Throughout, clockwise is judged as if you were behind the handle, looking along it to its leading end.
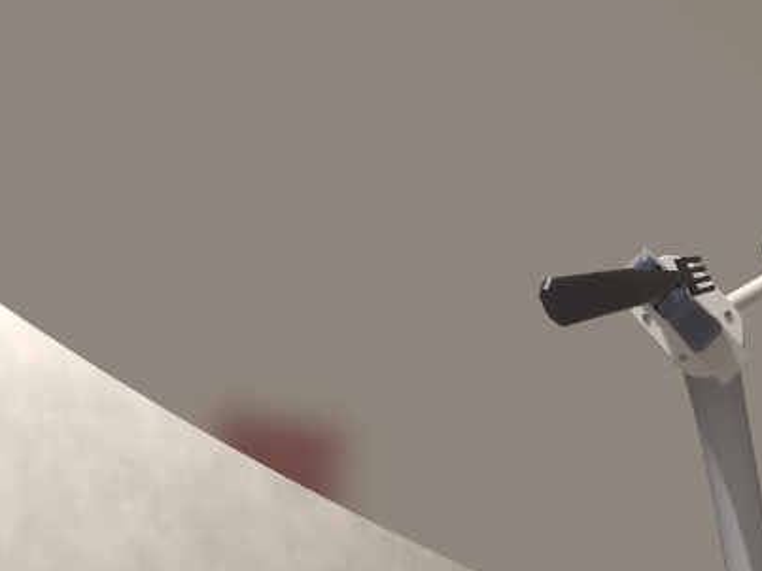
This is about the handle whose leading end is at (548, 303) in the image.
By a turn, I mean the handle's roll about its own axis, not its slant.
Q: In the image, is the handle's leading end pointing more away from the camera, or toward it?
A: toward

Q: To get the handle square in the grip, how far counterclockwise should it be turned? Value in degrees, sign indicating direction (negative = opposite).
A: -19
